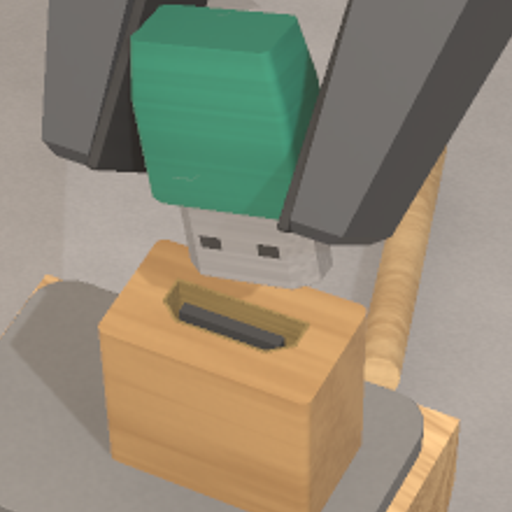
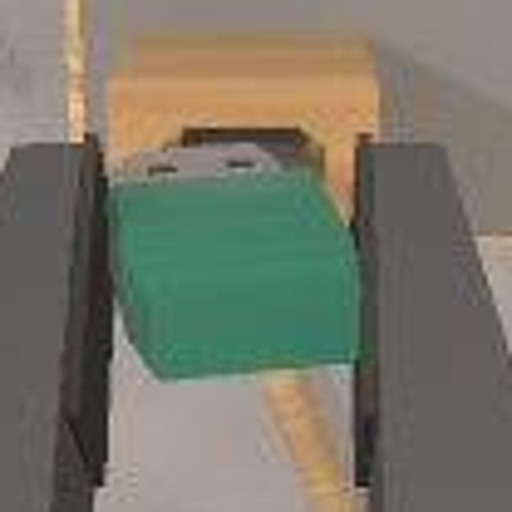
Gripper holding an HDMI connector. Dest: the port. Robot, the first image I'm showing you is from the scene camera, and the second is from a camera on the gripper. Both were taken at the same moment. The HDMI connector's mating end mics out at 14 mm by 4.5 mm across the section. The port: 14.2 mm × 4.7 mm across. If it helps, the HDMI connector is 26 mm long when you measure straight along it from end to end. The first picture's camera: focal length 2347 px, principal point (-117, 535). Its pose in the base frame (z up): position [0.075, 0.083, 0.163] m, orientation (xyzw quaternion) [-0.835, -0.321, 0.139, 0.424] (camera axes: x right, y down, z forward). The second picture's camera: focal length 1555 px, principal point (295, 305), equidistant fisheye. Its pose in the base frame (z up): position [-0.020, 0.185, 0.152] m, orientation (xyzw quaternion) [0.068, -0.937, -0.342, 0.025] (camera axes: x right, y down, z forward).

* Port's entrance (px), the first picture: (231, 318)
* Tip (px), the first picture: (257, 270)
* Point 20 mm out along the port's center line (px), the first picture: (226, 177)
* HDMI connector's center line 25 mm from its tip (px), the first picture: (215, 42)
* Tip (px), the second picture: (192, 171)
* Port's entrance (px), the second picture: (242, 155)
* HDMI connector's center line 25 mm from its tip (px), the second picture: (252, 319)
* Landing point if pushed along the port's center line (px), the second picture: (200, 139)
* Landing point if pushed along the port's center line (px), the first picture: (258, 340)
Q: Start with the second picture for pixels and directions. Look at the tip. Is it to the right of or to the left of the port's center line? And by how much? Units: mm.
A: Left, 4 mm
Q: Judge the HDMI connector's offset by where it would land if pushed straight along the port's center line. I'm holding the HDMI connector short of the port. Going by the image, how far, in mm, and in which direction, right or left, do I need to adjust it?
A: 4 mm, right
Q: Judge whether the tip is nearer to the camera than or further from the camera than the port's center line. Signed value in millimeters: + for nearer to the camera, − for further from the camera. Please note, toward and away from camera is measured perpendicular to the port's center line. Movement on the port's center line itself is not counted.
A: 1
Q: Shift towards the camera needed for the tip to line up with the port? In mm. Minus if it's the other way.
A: -1
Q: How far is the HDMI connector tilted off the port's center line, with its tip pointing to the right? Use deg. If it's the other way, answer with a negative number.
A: -14
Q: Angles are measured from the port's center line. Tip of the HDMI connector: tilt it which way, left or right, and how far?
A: 14° to the right
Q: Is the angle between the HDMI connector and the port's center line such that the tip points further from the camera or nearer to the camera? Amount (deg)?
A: Nearer, 6°
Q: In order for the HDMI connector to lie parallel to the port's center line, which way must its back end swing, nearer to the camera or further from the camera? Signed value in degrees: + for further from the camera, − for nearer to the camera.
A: -6
